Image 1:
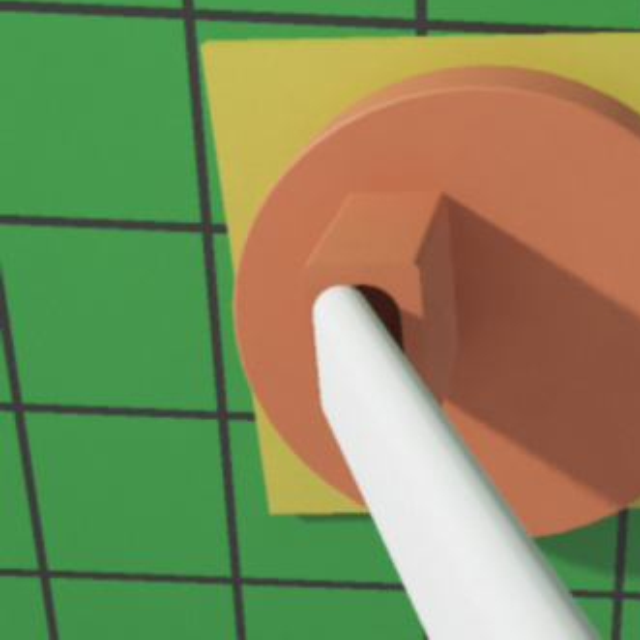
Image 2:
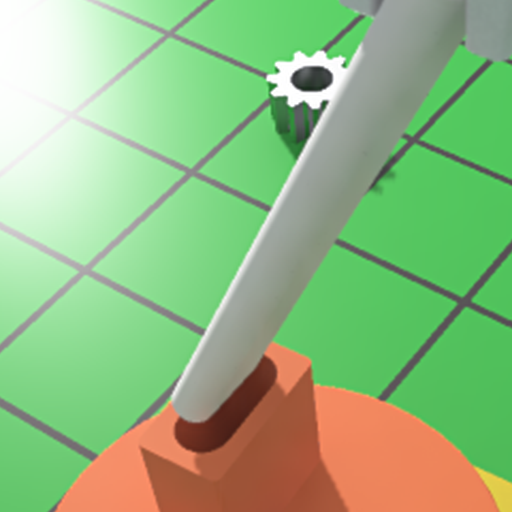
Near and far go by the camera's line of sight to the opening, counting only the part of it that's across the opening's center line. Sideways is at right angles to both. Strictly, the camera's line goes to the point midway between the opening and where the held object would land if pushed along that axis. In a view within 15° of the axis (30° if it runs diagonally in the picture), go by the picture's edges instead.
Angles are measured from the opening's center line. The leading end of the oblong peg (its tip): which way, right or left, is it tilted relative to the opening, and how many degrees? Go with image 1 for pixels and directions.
Left, 20°
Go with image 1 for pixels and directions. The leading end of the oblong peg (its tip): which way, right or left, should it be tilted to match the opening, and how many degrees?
Right, 20°
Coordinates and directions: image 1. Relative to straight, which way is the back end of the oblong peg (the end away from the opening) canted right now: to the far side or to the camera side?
Camera side
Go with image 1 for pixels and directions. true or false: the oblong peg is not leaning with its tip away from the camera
false
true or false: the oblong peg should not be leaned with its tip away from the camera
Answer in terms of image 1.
true
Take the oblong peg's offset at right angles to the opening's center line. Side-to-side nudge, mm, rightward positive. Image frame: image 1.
4 mm
